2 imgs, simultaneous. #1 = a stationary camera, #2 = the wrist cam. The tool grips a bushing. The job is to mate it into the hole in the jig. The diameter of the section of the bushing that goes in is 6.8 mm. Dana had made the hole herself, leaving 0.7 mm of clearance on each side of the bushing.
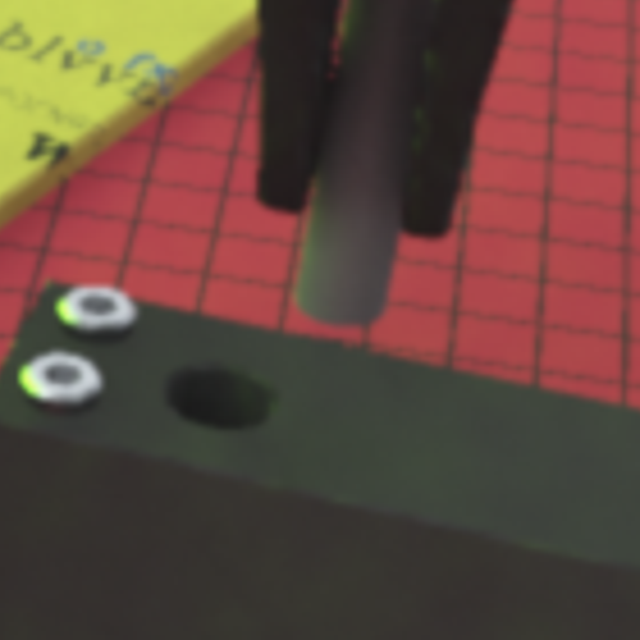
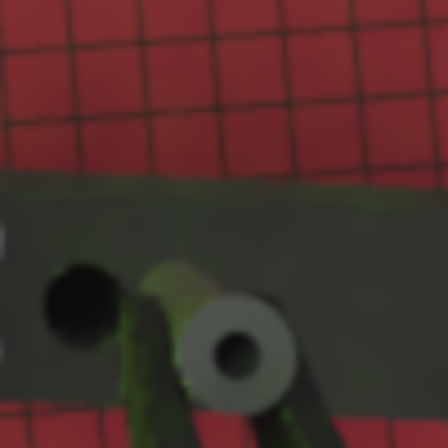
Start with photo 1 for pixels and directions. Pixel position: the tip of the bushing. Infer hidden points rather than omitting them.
(340, 302)

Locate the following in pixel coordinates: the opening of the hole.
(220, 395)

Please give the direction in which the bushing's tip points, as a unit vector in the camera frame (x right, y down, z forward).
[-0.02, 0.76, 0.64]

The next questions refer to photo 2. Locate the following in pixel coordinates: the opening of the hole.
(86, 306)

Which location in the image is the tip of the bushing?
(176, 298)

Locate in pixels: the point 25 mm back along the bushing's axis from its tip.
(227, 346)

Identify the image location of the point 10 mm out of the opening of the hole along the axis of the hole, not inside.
(98, 323)

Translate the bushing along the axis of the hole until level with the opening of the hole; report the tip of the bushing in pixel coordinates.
(161, 284)

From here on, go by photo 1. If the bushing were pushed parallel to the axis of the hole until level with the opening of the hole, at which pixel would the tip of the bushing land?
(321, 398)

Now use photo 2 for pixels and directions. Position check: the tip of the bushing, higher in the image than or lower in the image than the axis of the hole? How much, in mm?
higher, 2.2 mm

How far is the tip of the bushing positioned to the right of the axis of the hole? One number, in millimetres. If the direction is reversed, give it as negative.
7.5

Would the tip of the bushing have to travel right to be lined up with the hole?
no
